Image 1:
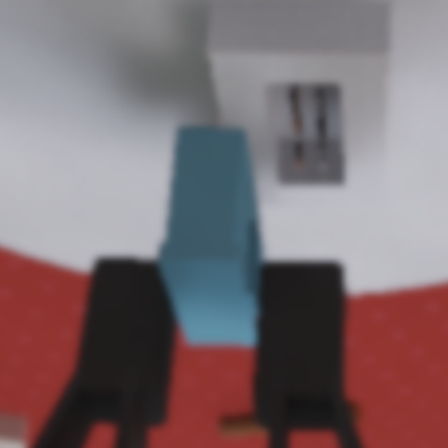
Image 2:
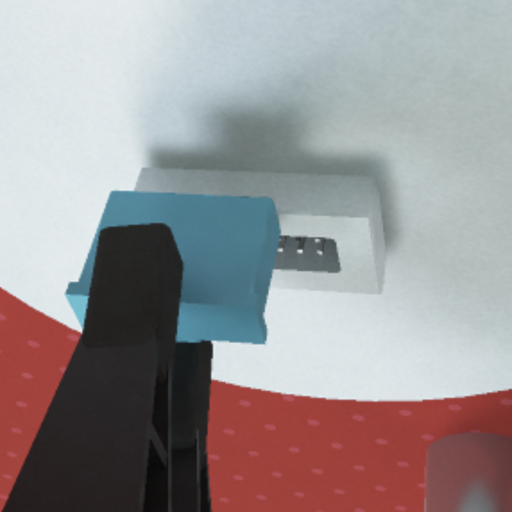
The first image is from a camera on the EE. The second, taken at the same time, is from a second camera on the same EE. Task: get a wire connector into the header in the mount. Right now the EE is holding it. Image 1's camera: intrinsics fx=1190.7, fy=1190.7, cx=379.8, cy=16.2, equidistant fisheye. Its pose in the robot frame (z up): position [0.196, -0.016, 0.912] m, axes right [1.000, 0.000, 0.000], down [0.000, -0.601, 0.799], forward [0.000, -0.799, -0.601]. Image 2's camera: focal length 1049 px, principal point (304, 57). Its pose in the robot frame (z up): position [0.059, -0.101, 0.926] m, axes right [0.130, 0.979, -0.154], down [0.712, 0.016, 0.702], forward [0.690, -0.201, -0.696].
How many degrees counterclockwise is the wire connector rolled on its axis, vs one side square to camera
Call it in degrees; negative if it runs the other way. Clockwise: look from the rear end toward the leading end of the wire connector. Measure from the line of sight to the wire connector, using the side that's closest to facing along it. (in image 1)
8
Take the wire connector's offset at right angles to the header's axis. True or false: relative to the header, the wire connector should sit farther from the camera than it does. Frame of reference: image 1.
False
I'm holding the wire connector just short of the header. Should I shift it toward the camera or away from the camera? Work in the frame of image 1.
I should shift it toward the camera.
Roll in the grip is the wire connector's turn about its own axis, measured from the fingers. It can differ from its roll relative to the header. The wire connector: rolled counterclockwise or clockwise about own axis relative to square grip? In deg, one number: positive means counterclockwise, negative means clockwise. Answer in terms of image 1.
0
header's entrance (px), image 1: (307, 138)
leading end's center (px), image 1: (221, 175)
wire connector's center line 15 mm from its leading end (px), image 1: (212, 284)
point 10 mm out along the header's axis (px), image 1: (304, 212)
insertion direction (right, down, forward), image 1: [0.00, -0.80, 0.60]
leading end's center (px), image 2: (196, 211)
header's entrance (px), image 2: (258, 251)
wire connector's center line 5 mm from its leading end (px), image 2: (187, 239)
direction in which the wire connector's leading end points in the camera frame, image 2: [0.15, -0.70, 0.70]
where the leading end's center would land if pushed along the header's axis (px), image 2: (198, 203)
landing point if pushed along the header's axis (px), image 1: (221, 166)
